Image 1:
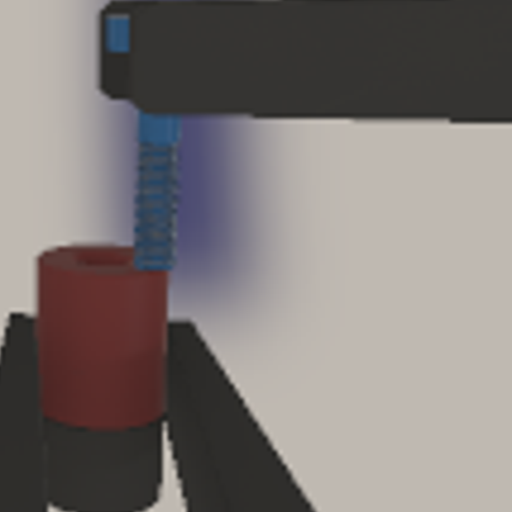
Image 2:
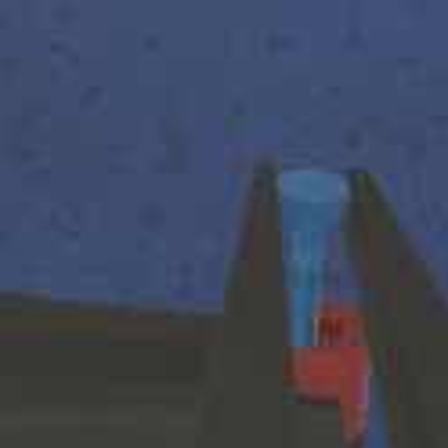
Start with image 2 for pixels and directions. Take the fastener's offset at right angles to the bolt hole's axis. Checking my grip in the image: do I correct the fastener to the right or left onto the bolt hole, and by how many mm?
Right, 5.0 mm
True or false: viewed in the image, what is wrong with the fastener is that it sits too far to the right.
False
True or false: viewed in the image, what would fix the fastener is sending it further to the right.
True
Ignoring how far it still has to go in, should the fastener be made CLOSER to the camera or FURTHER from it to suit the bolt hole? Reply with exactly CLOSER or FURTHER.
FURTHER
